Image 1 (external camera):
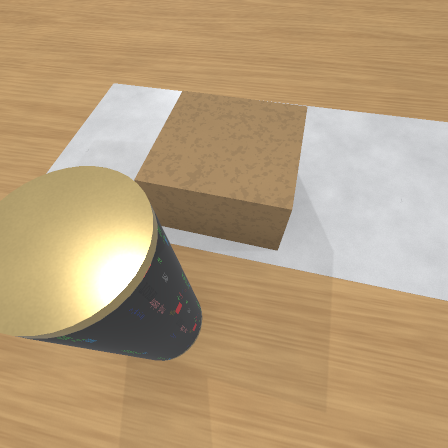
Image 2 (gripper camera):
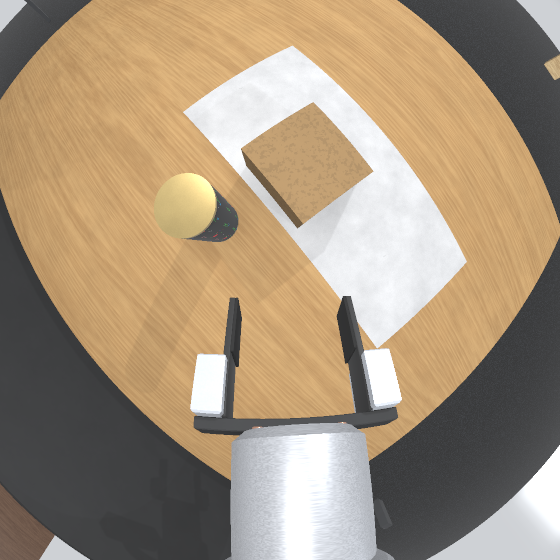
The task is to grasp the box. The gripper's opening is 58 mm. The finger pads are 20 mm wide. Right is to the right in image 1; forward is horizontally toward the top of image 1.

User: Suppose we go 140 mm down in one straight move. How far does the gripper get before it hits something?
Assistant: All the way
